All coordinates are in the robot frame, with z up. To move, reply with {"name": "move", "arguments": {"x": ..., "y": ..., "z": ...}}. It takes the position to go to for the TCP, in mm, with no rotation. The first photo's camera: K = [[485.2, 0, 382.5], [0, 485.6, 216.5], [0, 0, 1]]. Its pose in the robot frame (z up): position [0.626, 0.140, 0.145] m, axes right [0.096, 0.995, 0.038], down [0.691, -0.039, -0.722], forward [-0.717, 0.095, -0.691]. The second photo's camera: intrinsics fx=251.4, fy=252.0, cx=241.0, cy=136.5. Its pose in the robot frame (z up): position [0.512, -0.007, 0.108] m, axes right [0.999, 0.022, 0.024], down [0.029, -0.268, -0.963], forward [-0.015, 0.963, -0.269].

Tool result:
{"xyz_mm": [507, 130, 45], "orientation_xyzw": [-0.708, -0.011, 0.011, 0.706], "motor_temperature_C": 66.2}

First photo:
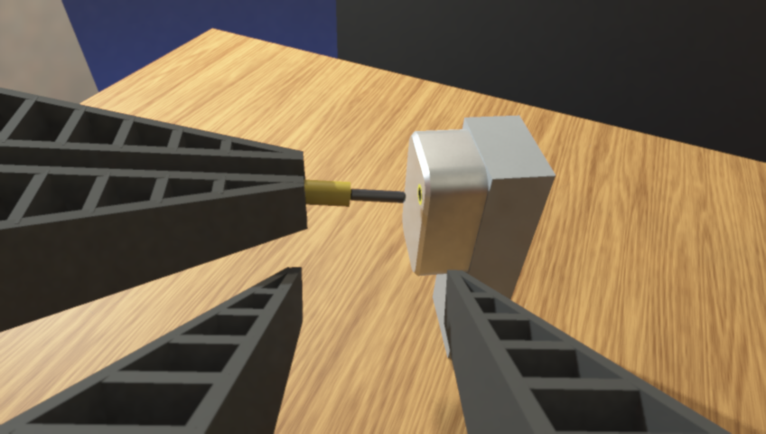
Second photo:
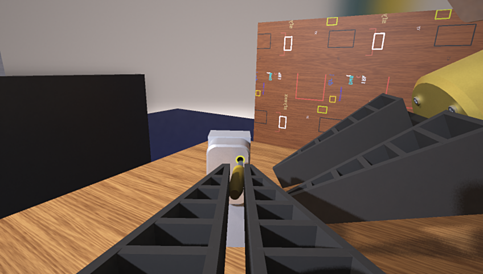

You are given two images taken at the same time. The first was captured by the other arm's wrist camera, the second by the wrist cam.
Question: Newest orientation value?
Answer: [-0.708, -0.011, 0.011, 0.706]
